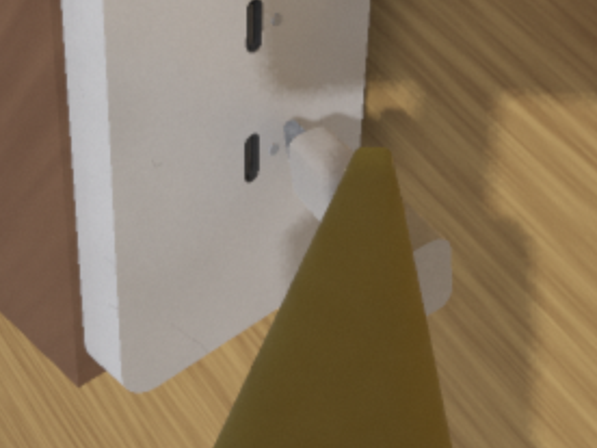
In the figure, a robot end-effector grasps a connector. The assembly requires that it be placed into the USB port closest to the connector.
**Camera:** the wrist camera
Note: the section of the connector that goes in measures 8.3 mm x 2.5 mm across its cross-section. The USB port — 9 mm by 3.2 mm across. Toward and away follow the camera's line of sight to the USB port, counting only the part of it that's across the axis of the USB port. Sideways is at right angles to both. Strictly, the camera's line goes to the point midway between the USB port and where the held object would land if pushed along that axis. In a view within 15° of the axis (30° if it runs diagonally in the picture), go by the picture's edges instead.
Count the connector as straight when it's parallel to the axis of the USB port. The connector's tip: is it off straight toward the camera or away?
Away, by 12°.
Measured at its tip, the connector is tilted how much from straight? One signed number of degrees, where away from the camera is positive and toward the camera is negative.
+12°
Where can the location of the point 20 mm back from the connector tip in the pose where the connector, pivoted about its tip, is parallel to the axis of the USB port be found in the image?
[381, 188]
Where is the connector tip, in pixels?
[291, 140]
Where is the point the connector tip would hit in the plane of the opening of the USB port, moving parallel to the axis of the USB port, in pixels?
[283, 135]
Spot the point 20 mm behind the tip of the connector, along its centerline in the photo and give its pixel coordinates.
[351, 202]
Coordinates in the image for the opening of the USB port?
[251, 158]
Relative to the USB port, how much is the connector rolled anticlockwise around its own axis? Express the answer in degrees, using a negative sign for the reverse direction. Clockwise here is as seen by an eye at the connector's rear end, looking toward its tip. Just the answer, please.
+10
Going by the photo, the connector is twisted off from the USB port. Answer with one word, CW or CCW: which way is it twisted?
CCW
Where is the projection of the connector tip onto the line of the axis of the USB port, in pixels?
[260, 163]
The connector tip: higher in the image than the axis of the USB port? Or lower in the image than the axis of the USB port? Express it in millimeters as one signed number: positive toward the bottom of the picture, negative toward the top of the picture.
-6
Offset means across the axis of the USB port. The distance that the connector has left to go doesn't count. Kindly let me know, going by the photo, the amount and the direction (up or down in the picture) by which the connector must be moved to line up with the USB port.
Down, 6 mm
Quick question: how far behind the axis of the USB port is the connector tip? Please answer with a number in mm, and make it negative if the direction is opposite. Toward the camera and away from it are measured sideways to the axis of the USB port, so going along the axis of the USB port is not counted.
+4
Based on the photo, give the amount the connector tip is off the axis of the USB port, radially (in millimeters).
7
